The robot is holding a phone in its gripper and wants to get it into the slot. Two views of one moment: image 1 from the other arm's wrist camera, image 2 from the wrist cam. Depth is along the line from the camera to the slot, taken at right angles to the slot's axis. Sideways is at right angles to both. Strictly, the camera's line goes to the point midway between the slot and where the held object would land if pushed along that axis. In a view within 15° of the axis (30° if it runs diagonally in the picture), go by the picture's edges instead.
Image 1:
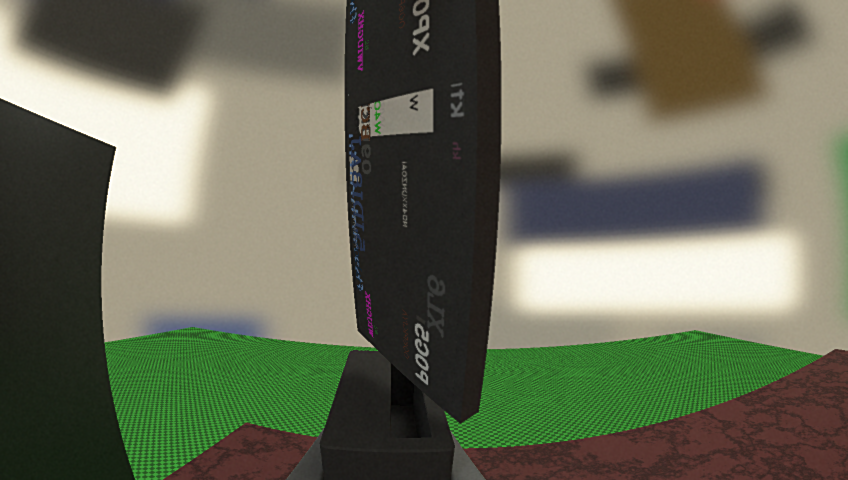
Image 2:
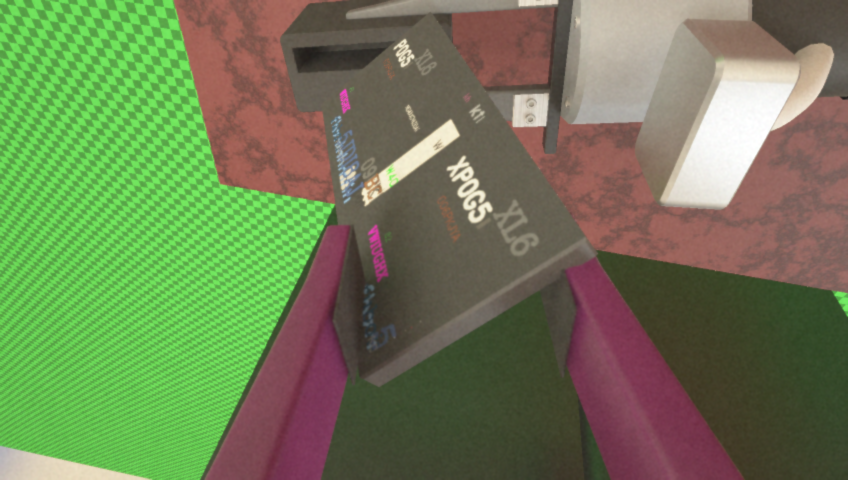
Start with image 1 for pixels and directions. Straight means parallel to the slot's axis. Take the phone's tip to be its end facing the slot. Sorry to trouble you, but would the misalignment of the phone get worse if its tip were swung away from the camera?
Yes
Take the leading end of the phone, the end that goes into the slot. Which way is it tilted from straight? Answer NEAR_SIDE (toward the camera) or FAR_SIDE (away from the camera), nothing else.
FAR_SIDE
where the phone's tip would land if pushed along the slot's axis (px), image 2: (381, 56)
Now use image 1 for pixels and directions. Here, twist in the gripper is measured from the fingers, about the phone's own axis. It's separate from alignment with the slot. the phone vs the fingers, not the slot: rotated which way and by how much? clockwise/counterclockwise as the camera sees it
counterclockwise, 31°
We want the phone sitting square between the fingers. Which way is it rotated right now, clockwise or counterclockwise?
Right now it's rotated counterclockwise, by 31°.
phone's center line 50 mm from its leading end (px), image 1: (404, 219)
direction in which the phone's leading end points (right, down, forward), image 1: [0.00, 0.95, 0.30]
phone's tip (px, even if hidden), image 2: (378, 65)
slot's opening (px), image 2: (365, 56)
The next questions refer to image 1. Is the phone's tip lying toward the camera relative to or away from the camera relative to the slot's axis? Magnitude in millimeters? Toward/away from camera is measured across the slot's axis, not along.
toward, 7.3 mm
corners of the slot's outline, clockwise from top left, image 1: (390, 354), (415, 355), (431, 436), (391, 436)
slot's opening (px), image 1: (406, 386)
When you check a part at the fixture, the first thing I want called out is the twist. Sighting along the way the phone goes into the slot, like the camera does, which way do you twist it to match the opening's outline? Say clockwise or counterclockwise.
clockwise
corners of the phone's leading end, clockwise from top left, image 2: (323, 103), (429, 13), (437, 24), (332, 112)
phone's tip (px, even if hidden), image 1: (407, 368)
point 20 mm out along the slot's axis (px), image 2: (358, 73)
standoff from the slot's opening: 10.9 mm
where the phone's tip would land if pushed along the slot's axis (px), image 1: (406, 396)
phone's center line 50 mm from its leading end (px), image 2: (400, 123)
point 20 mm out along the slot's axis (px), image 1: (408, 335)
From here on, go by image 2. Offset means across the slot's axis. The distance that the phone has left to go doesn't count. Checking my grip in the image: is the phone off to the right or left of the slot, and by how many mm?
Right, 6.6 mm
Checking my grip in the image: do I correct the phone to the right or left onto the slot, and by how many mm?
Left, 6.6 mm
